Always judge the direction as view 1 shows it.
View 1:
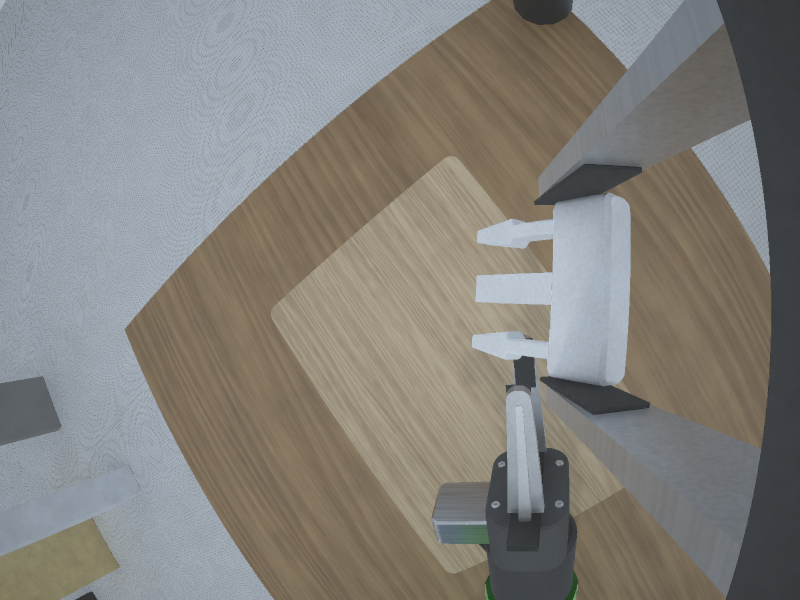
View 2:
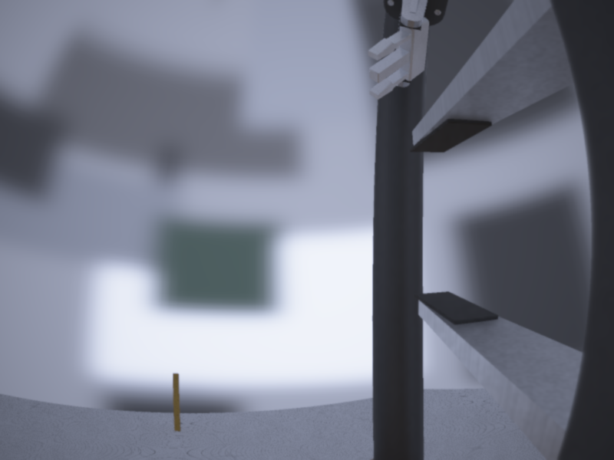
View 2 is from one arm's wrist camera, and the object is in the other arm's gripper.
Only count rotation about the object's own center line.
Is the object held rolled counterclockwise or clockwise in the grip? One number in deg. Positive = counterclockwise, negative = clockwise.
-5

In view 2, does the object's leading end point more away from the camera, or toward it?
toward
